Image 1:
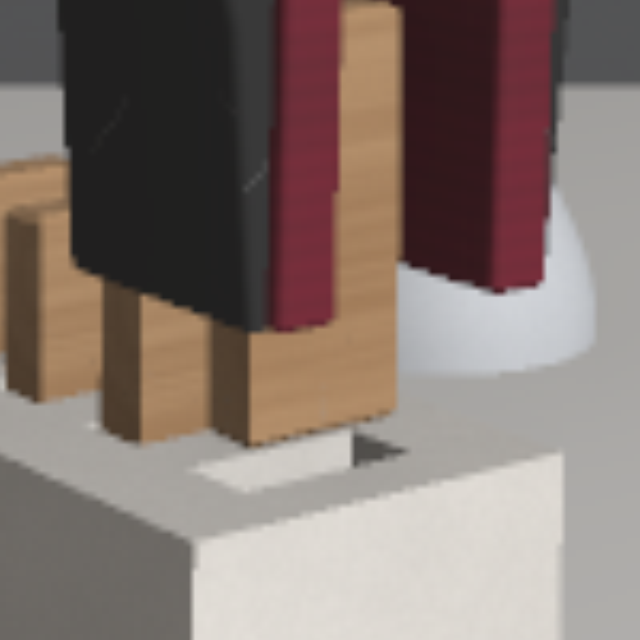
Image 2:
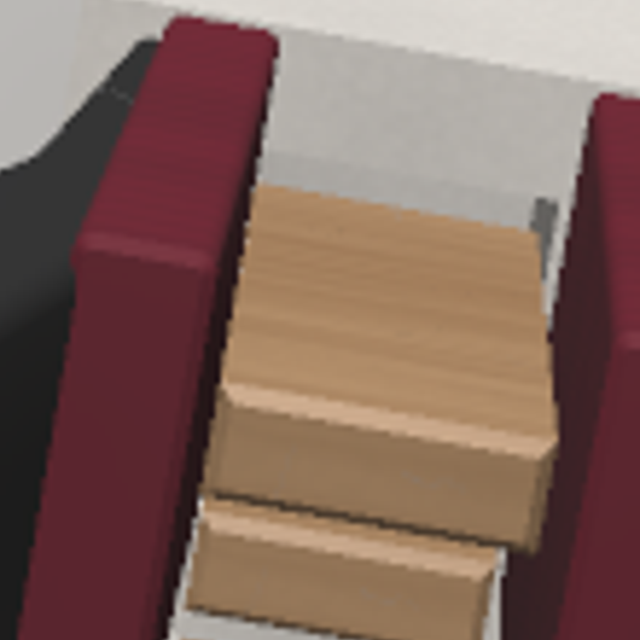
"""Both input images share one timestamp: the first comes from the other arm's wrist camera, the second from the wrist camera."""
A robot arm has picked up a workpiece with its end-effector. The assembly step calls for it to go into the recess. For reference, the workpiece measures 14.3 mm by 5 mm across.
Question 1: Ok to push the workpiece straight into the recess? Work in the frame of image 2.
Yes. It's lined up and straight, so push it straight in.
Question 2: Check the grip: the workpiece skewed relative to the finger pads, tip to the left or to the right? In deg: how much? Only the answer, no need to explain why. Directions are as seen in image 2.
1° left
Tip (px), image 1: (302, 426)
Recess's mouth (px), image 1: (300, 460)
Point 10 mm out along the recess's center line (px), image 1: (301, 331)
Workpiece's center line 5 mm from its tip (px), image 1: (303, 362)
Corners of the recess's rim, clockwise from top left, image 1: (188, 468), (352, 430), (410, 452), (244, 492)
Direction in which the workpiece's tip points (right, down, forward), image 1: [0.01, 0.99, 0.13]
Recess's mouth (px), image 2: (393, 237)
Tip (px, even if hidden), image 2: (388, 251)
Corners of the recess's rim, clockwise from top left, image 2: (249, 145), (559, 201), (535, 329), (226, 273)
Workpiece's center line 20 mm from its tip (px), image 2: (382, 380)
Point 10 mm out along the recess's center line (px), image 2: (389, 296)
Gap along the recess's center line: 0.3 cm
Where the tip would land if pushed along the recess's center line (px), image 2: (389, 236)
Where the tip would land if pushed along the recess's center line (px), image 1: (302, 459)
